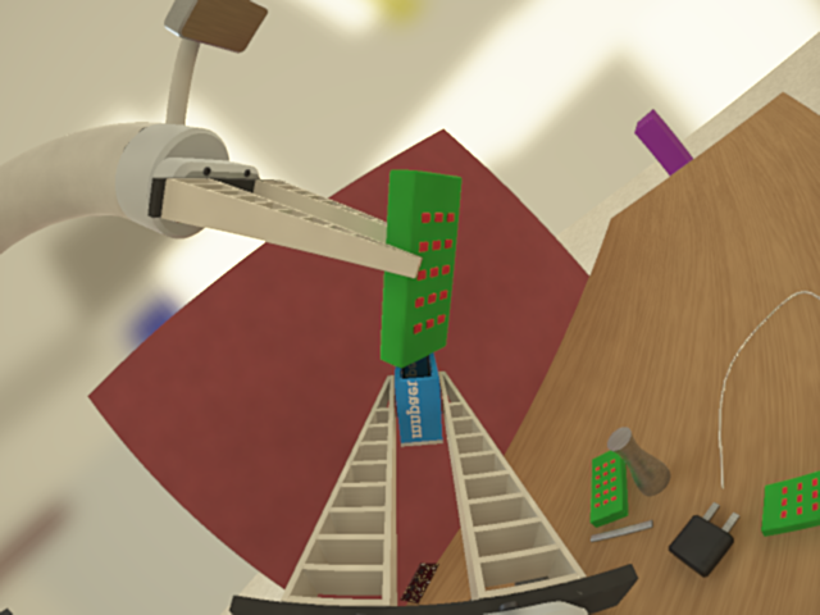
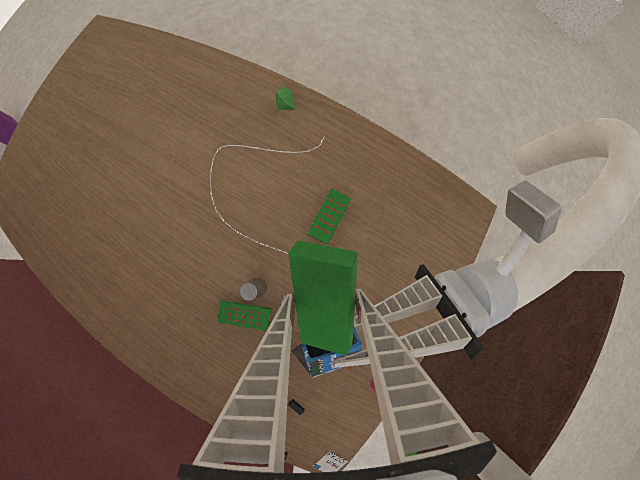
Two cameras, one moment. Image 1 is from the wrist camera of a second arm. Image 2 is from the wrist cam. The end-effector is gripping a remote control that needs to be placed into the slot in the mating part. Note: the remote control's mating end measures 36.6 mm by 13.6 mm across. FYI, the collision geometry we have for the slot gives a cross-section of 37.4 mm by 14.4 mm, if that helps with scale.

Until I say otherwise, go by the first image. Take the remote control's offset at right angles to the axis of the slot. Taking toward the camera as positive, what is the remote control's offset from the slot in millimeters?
-4 mm
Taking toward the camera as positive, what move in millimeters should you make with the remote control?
4 mm
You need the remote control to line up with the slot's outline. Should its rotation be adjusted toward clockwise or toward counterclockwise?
It should be adjusted toward counterclockwise.
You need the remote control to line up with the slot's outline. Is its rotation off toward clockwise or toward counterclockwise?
It's off toward clockwise.
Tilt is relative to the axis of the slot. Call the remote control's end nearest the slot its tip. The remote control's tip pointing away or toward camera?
away
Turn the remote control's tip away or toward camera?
toward
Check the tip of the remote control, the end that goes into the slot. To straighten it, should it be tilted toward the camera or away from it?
Toward the camera
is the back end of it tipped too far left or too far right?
right
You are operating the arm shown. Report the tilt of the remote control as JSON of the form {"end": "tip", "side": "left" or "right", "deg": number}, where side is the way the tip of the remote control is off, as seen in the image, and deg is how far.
{"end": "tip", "side": "left", "deg": 8}
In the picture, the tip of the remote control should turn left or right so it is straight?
right
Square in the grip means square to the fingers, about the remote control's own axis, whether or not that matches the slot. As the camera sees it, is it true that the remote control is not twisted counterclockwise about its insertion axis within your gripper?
Yes
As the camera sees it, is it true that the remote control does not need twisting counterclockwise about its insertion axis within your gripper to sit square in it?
No
